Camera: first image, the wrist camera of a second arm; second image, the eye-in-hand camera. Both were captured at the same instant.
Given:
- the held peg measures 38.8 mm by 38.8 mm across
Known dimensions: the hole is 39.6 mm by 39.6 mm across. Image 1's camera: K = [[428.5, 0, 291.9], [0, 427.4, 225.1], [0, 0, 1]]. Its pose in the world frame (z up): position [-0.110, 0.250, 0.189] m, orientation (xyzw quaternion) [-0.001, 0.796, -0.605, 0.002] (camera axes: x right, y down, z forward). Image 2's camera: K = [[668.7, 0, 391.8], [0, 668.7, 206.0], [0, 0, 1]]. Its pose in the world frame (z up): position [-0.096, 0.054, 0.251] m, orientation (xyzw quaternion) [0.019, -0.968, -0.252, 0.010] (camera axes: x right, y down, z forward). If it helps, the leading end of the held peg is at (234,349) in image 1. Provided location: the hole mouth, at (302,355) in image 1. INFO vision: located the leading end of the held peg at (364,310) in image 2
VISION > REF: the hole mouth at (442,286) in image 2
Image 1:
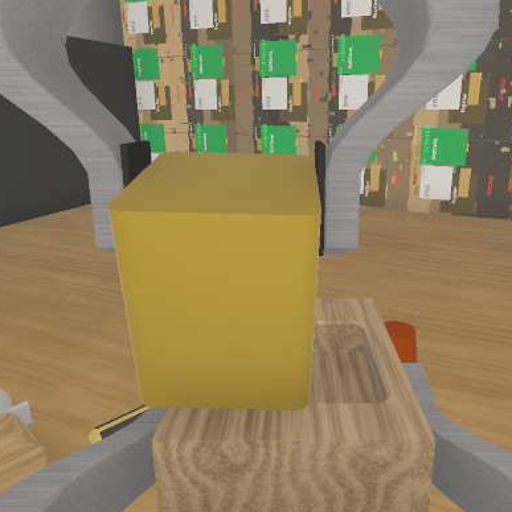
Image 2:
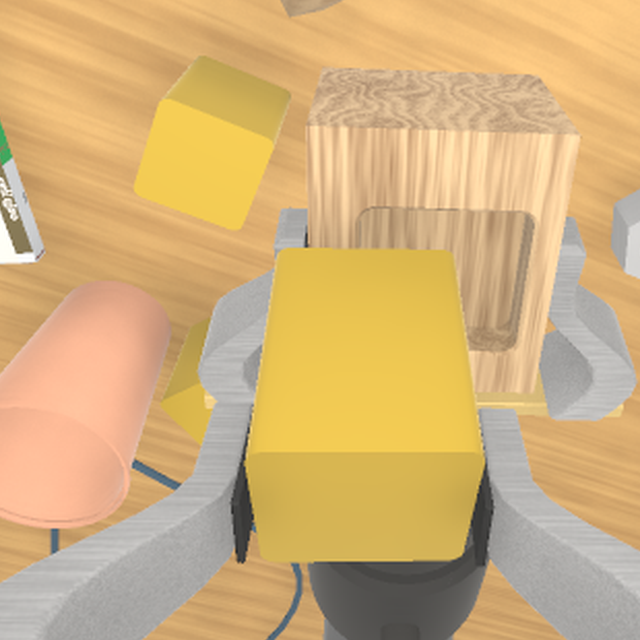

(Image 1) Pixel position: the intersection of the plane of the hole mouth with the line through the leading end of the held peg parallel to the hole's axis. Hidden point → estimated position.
(235,363)
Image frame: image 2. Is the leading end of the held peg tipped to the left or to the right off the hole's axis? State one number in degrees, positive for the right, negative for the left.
0
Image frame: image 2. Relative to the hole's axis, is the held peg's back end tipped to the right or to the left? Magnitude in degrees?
0°
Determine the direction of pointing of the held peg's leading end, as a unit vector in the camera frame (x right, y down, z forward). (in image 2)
[-0.03, -0.63, 0.78]
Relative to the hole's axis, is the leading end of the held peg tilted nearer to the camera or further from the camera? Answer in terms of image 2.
nearer
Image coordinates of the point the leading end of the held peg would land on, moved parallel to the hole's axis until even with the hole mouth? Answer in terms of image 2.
(365,299)
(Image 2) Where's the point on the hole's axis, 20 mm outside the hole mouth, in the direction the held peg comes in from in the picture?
(449,341)
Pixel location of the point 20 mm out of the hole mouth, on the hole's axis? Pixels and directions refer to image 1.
(303,287)
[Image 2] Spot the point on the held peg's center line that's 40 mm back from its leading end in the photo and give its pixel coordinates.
(364,472)
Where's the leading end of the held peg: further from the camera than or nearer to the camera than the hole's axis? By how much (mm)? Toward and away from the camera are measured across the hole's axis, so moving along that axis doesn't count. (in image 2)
further, 2.7 mm
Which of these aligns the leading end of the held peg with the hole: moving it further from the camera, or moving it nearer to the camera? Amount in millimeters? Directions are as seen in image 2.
nearer, 2.7 mm
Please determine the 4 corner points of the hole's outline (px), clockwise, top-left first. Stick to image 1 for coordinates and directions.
(239,322), (363,322), (390,400), (218,400)
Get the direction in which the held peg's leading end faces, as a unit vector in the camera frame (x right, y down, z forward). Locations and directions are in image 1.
[-0.02, 0.90, 0.43]
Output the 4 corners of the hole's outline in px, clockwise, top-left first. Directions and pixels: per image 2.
(359,209), (537,214), (515,354), (356,350)
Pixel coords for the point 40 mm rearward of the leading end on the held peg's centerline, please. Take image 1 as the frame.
(229,209)
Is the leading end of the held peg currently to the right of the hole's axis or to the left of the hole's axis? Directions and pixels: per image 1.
left
